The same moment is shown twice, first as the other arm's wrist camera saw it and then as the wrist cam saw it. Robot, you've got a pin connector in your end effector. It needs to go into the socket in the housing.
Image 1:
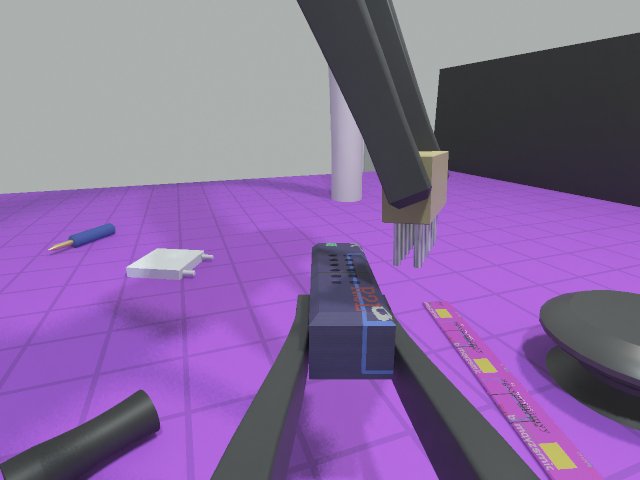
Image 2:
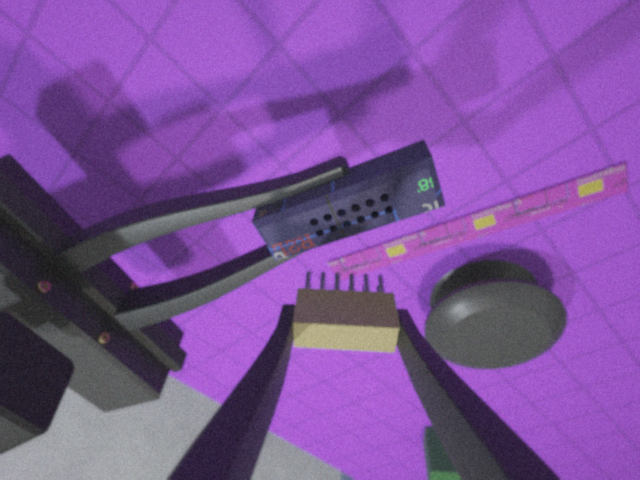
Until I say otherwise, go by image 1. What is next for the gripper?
Tilt the pin connector's back end 2.4° right, pivoting on its leading end. Twist it 25.0° counterclockwise, as seen from its back end. Shift the pin connector 21.2 mm left and 6.9 mm away from the camera. Then guide it straight in.
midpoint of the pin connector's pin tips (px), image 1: (416, 251)
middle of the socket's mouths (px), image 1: (342, 266)
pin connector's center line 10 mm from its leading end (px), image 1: (417, 216)
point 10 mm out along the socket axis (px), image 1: (343, 235)
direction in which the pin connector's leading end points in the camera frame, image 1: [0.04, 0.97, 0.25]
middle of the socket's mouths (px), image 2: (351, 216)
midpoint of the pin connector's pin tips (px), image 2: (344, 280)
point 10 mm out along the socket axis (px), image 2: (352, 233)
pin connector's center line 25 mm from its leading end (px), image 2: (345, 333)
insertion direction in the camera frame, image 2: [0.04, -0.60, 0.80]
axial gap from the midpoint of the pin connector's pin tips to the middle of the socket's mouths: 7.9 mm
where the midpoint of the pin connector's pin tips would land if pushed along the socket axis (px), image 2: (343, 265)
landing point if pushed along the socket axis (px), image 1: (414, 278)

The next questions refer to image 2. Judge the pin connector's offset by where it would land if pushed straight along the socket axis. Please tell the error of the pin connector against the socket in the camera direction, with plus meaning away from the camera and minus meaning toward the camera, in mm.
+22.1 mm

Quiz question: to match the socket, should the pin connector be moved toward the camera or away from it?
Toward it
